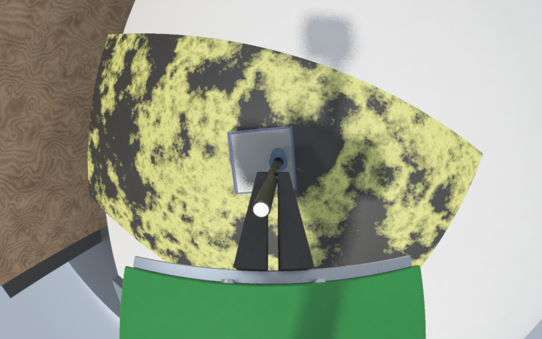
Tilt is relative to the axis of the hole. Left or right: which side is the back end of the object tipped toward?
Left
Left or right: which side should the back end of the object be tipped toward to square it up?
Right
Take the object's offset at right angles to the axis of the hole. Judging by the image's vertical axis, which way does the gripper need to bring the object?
Down
